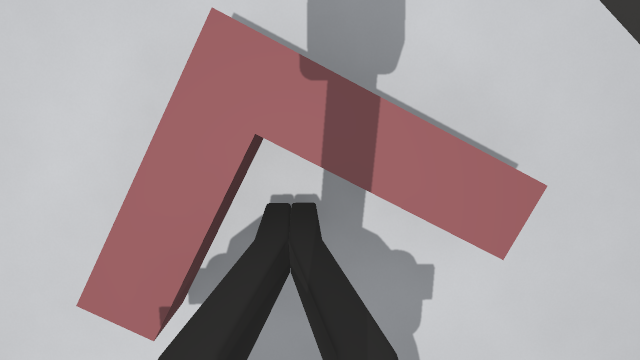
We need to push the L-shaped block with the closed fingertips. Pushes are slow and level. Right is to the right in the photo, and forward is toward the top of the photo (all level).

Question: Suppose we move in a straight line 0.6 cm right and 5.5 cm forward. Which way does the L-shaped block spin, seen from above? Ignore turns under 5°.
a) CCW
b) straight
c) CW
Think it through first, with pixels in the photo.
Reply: The push goes from (292, 221) to (305, 80).
In the photo, it goes mostly up.
The center of mass is at (286, 168).
The push's line passes right of the center of mass.
Pushing up, right of the center of mass, turns it counterclockwise.
Answer: a
